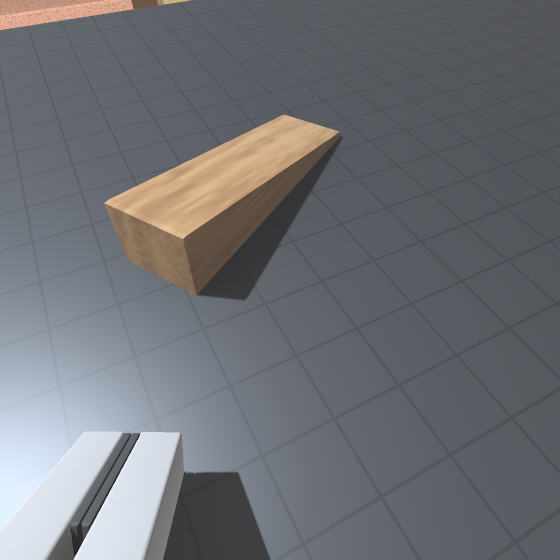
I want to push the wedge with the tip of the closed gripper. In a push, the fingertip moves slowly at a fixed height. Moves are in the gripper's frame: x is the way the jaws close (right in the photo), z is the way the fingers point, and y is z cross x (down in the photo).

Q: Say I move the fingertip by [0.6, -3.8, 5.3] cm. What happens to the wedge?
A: It slides along with almost no turn.
